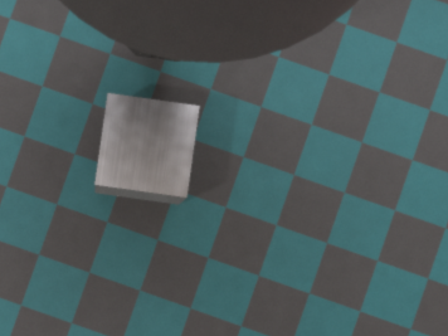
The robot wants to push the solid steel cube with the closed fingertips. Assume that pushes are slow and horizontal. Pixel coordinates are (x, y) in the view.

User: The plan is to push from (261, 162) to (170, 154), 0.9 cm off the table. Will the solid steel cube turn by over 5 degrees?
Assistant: No
